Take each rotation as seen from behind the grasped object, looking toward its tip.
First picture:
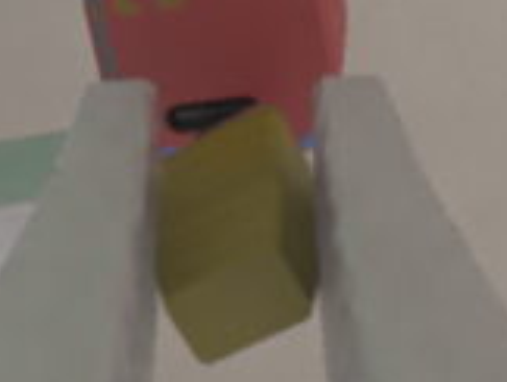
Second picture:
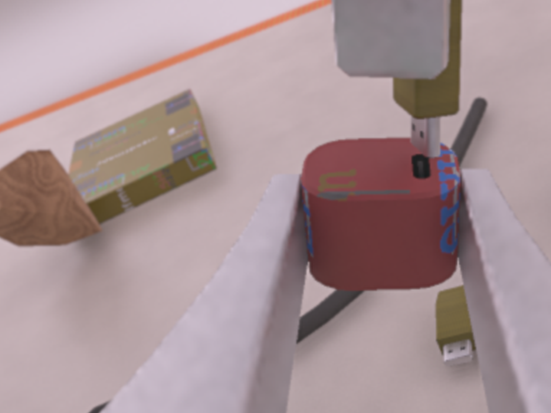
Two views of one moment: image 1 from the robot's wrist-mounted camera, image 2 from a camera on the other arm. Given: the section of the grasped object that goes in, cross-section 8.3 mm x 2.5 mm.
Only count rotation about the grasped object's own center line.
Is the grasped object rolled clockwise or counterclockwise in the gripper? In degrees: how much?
28° counterclockwise
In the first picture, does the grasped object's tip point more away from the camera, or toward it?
Away
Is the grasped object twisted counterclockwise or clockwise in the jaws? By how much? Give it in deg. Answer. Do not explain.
28° counterclockwise
